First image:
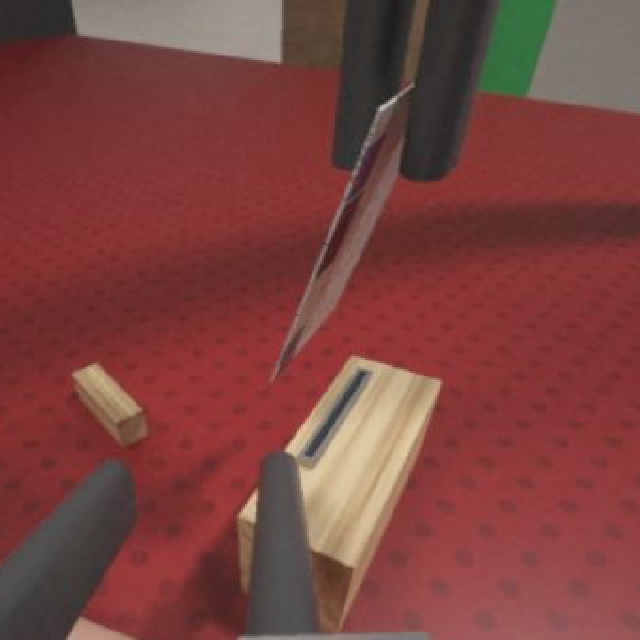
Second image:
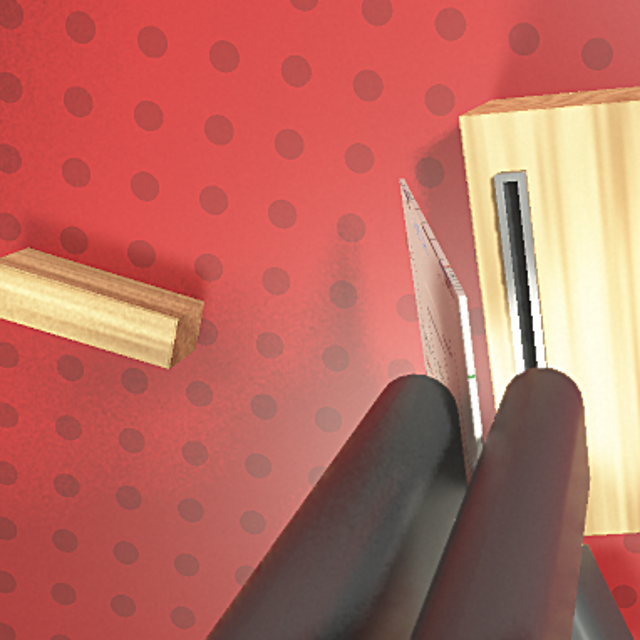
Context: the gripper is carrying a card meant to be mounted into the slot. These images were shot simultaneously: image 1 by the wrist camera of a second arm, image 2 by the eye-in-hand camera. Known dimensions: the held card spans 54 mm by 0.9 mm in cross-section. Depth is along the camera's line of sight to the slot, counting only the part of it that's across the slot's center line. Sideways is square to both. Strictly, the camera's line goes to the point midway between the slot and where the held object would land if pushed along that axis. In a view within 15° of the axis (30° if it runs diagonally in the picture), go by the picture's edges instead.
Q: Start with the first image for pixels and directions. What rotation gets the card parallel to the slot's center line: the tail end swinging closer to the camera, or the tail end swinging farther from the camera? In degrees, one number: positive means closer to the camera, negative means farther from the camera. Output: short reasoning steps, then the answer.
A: If it were straight, the card would be seen about 57° from end-on
It's seen about 49° from end-on
Its tail end leans 57 - 49 = 8° closer to the camera, so its tip points farther from the camera
Final answer: -8
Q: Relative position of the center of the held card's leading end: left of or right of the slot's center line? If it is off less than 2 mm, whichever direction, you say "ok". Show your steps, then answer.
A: Tip at (305, 341), slot at (338, 409)
Gap along the axis ≈ 21.5 mm
Pushed straight in, it lands at (302, 386)
Its miss has a component of 38.7 px left
Scale that way ≈ 2.54 px/mm
Offset = 38.7 / 2.54 = 15.2 mm
Final answer: Left
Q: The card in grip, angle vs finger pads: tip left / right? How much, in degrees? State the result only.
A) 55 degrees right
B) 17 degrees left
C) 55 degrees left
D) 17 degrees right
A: B
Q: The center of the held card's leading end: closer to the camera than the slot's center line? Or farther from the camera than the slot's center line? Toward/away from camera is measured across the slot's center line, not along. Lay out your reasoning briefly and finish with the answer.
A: The first image: tip at (305, 341), slot at (338, 409)
The second image: tip at (419, 310), slot at (524, 307)
Let g be the gap along the axis, d the offset away from the first image's camera, and s the offset to the right in the first image
s ≈ -15.2 mm
In the first image it looks 23.8 mm out along the axis: 0.76 g + 0.65 d + 0.03 s = 23.8
In the second image it looks 9.1 mm out along the axis: 0.29 g - 0.64 d - 0.71 s = 9.1
Solving: g = 21.4 mm, d = 12.3 mm
Final answer: Farther
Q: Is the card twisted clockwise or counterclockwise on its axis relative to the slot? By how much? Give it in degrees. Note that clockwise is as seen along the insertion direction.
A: 1 degree clockwise
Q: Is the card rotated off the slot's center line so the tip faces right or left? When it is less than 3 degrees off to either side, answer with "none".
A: Left
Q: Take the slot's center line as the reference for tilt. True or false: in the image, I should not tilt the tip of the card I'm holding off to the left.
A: True
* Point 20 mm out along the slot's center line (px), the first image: (344, 367)
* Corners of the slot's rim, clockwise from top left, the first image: (360, 369), (367, 372), (312, 457), (303, 454)
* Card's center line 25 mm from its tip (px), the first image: (329, 288)
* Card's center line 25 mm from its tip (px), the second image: (433, 349)
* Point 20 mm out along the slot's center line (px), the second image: (513, 332)
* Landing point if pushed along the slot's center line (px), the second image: (439, 285)
